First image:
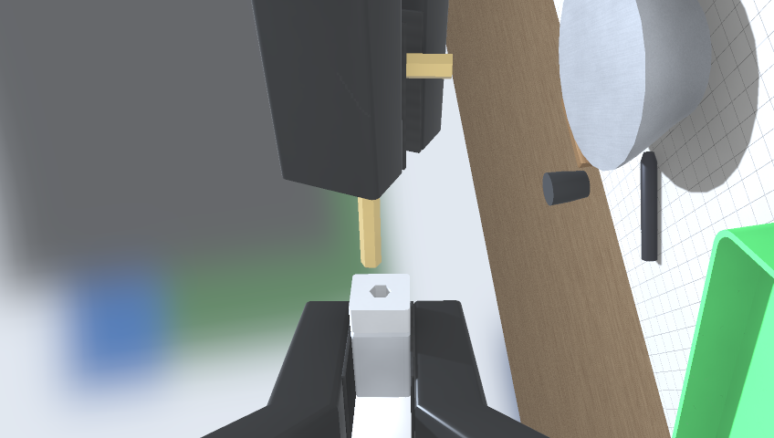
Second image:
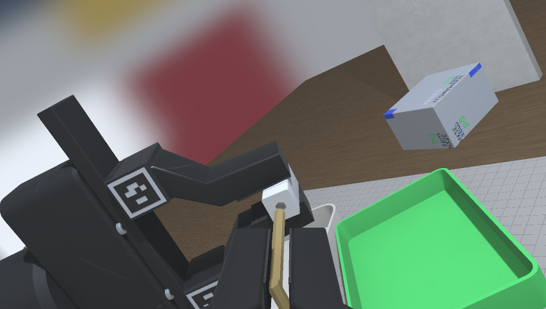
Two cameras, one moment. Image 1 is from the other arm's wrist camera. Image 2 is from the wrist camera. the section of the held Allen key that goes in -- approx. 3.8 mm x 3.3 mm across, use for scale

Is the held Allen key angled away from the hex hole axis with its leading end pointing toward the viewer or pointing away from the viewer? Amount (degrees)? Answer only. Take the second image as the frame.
1° toward
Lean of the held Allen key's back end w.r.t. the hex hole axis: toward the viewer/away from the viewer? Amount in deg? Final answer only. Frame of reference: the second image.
1° away
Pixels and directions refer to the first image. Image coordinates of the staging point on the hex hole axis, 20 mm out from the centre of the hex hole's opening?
(376, 199)
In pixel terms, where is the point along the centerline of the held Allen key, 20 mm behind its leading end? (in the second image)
(277, 248)
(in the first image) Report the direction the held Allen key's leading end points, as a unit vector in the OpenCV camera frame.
[0.01, 0.84, 0.55]
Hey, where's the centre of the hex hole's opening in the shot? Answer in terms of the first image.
(380, 291)
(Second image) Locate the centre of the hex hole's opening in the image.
(280, 206)
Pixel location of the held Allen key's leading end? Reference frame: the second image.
(279, 212)
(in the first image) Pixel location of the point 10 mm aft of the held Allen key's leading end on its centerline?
(369, 217)
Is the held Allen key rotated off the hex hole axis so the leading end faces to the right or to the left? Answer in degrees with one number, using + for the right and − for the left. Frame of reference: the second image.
1
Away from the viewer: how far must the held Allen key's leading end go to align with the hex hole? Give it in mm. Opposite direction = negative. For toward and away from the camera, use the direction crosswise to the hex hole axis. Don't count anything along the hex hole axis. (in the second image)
1.5
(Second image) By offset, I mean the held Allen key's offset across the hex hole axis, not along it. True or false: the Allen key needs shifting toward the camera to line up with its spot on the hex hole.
False
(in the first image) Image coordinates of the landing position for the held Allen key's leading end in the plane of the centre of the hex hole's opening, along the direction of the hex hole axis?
(372, 289)
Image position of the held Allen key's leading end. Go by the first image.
(371, 263)
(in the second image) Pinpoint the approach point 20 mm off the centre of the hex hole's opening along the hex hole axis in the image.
(279, 239)
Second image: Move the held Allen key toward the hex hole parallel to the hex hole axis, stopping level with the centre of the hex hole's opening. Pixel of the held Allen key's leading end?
(280, 203)
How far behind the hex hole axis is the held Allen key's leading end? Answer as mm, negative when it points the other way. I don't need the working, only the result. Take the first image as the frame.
0.5
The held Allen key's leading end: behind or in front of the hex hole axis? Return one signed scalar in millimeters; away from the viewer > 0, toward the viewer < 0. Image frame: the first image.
0.5
